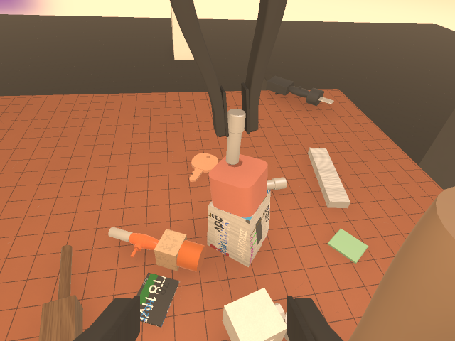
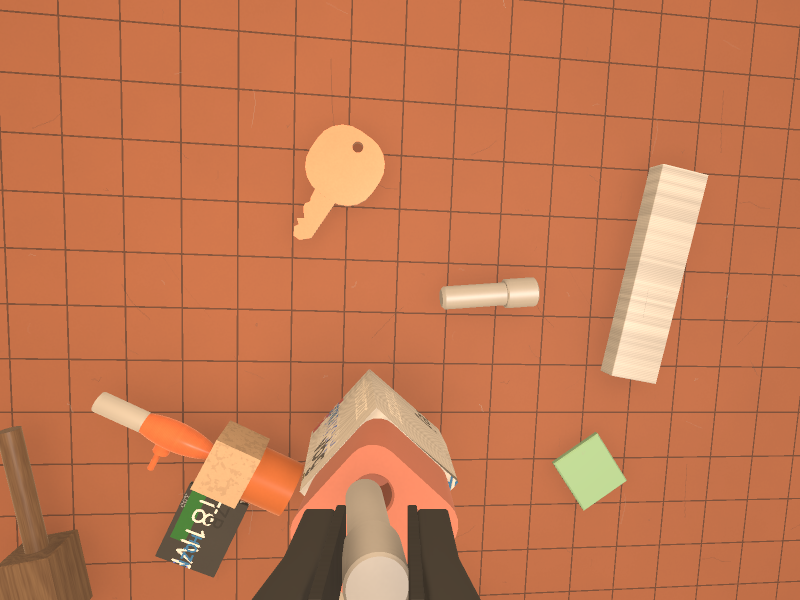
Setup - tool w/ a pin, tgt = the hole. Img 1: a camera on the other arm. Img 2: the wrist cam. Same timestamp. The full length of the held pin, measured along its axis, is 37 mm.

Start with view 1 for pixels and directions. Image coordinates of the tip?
x=232, y=162
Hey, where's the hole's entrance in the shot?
x=235, y=162
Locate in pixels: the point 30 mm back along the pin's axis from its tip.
x=235, y=122
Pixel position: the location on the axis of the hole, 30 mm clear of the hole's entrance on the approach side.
x=232, y=123
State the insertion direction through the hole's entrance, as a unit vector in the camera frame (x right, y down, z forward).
[0.06, 0.80, 0.59]
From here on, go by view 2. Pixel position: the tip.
x=363, y=495
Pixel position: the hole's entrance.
x=372, y=495
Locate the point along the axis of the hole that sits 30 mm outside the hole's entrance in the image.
x=362, y=565
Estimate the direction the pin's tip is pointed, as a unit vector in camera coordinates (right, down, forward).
[-0.14, 0.00, 0.99]
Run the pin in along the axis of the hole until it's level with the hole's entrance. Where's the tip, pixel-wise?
x=364, y=494
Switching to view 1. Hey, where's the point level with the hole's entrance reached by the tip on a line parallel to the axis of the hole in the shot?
x=232, y=162
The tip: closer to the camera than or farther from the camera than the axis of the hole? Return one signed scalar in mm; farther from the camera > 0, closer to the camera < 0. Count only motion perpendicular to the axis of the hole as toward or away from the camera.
0
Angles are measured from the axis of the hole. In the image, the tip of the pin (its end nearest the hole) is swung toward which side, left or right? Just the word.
left
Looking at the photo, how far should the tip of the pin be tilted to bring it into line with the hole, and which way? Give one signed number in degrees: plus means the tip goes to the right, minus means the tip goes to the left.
8°
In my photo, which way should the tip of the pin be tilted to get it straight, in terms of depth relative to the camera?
Away from the camera
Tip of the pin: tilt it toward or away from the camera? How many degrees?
Away, 2°
